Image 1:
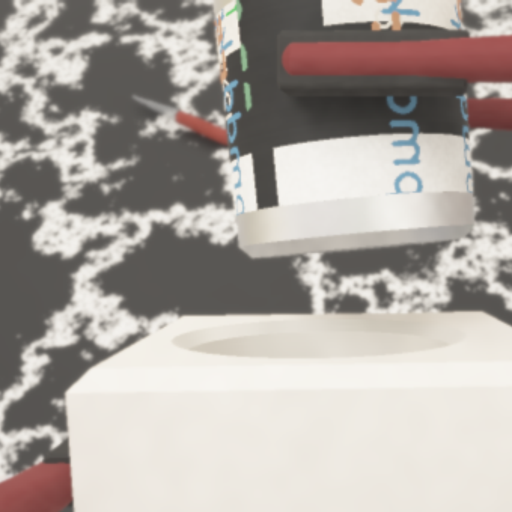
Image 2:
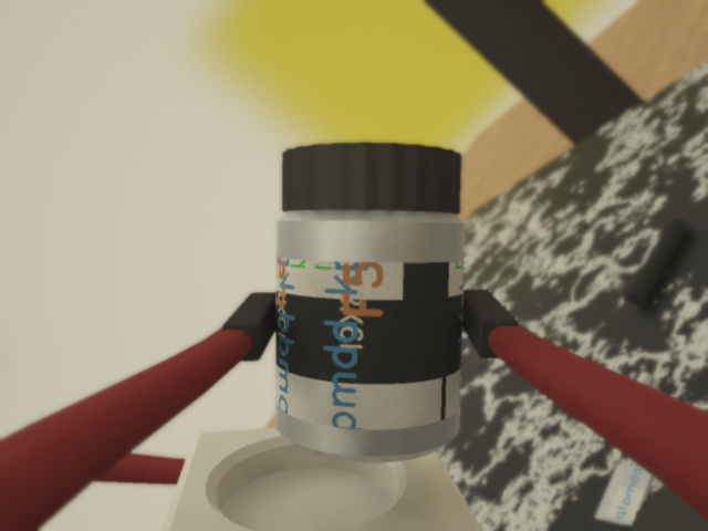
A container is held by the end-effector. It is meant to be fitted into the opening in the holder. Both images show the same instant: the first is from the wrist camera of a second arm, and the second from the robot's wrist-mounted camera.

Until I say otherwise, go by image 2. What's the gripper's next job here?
Tilt the container's tail end 4° toward the viewer, pivoting on its leading end. Move the container 13.1 mm to the left and 5.2 mm away from the viewer. Then slide it straight in.
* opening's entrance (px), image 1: (319, 335)
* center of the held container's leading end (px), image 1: (357, 248)
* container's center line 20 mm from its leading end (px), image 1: (346, 126)
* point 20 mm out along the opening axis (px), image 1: (316, 202)
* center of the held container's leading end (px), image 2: (366, 429)
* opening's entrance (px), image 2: (307, 475)
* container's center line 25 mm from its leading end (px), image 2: (368, 314)
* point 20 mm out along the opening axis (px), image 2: (306, 390)
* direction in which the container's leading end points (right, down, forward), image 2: [-0.02, 1.00, 0.06]
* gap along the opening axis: 12.8 mm
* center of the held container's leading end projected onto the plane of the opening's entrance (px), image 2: (367, 485)
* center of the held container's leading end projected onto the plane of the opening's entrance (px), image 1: (358, 324)
